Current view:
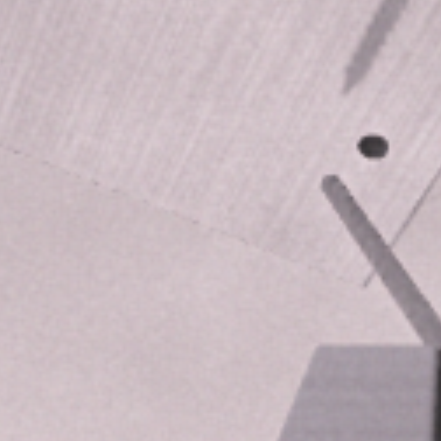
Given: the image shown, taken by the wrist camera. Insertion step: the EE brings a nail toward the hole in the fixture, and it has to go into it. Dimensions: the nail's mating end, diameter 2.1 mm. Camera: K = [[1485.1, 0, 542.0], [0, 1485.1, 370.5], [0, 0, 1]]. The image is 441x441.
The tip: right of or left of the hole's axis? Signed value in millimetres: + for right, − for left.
-4.4
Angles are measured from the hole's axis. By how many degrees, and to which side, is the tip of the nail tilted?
14° to the left
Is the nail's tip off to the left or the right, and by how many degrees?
The left, 14°
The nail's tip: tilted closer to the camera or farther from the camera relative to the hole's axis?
Farther
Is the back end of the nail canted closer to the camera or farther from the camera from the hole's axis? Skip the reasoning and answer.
Closer
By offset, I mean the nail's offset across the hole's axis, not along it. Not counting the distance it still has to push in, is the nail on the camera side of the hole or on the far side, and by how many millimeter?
On the camera side, 1.1 mm.
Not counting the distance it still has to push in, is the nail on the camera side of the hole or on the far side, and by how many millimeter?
On the camera side, 1.1 mm.
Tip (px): [325, 176]
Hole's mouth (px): [373, 146]
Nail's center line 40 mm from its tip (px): [426, 323]
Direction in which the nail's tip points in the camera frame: [-0.32, -0.39, 0.86]
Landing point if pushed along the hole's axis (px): [331, 132]
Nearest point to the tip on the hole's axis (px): [368, 191]
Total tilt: 28°
